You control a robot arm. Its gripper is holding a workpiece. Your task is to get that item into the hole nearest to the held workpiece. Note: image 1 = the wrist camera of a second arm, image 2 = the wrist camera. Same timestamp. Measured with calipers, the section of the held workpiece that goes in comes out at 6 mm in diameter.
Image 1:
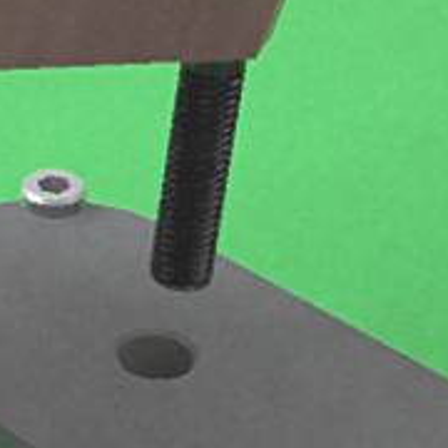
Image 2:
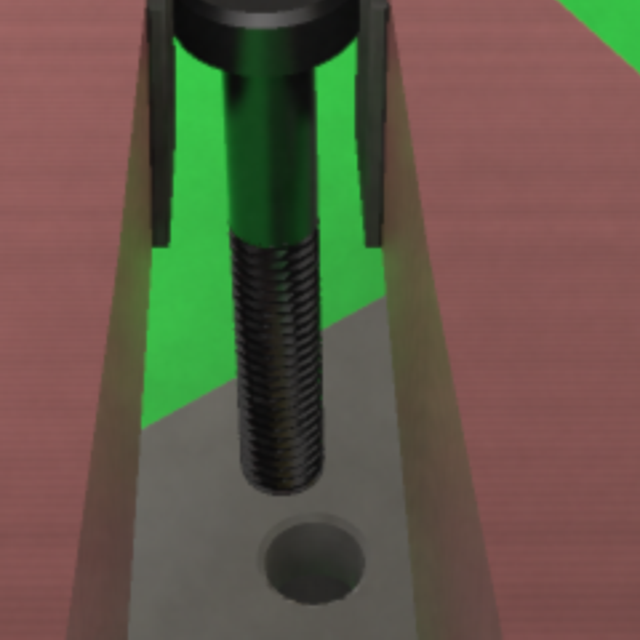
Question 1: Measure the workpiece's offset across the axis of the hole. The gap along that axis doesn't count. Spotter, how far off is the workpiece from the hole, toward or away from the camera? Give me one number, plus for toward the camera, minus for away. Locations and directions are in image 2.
-2.3 mm
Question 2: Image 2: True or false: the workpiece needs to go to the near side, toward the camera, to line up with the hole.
True
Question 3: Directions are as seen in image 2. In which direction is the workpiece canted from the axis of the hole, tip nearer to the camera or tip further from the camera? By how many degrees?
Nearer, 4°
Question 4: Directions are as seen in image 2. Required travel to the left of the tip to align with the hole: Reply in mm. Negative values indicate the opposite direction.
-2.1
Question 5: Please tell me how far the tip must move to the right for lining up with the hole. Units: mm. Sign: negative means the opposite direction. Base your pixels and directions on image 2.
2.1
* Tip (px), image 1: (180, 275)
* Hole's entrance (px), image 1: (155, 353)
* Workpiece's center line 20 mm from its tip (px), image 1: (209, 88)
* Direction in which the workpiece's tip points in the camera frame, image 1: [-0.04, 0.85, 0.52]
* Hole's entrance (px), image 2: (314, 558)
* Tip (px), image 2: (282, 466)
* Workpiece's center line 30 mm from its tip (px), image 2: (270, 129)
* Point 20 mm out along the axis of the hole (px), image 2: (311, 366)
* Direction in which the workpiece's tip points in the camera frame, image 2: [0.03, 0.81, 0.58]
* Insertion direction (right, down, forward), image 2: [0.02, 0.78, 0.63]
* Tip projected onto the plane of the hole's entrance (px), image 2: (284, 533)
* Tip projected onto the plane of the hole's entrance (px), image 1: (174, 338)
